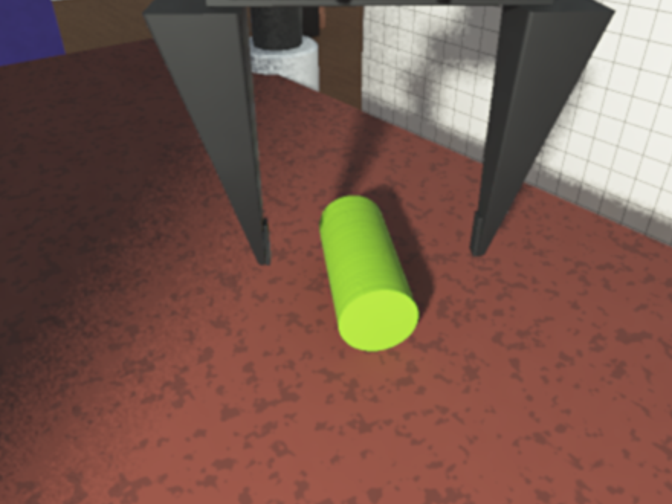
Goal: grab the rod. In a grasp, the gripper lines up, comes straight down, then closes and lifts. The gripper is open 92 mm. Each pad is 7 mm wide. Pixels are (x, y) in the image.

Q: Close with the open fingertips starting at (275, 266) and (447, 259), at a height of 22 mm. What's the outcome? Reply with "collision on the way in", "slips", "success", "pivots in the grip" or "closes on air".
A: success
